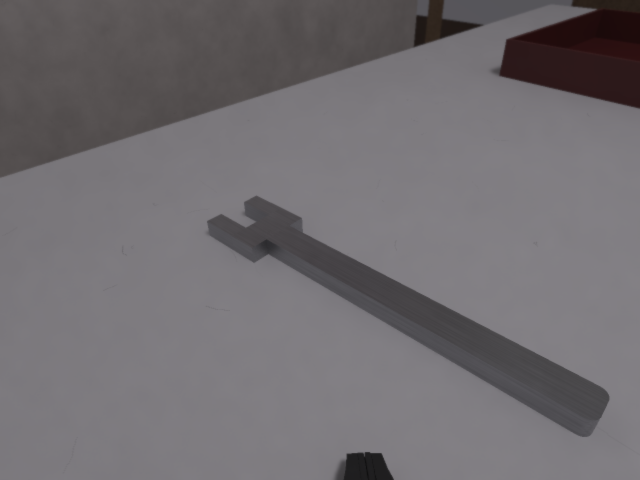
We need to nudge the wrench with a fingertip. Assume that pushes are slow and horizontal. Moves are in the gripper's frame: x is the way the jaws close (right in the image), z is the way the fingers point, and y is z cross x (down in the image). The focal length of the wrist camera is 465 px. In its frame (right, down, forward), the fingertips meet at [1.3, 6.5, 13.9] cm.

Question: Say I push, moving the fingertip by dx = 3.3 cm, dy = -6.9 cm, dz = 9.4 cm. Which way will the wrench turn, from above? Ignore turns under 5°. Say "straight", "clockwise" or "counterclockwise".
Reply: counterclockwise
